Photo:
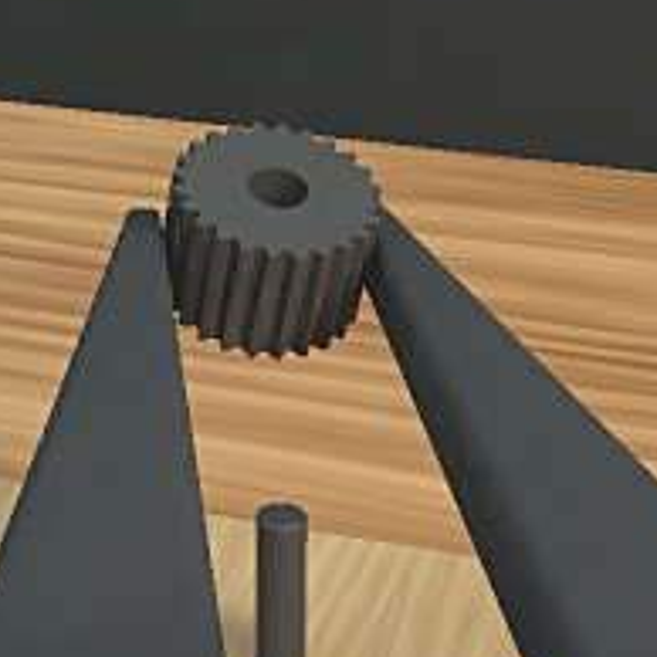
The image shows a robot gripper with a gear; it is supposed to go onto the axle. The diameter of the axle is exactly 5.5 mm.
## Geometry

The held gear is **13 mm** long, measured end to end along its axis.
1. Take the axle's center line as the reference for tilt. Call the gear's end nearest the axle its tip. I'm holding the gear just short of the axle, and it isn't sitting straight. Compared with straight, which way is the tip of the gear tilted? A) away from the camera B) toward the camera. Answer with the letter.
A

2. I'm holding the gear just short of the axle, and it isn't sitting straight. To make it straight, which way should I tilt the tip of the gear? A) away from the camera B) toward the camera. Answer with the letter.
B

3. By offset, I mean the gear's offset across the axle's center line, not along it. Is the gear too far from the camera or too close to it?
Too close to the camera, by 7.6 mm.

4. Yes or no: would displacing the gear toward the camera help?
No

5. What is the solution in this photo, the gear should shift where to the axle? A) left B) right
B

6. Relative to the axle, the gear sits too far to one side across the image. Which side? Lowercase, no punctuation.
left

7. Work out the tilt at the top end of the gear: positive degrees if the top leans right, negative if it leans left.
+9°

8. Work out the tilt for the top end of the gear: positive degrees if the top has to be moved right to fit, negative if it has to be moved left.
-9°

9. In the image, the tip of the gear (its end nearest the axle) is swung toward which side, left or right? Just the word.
left
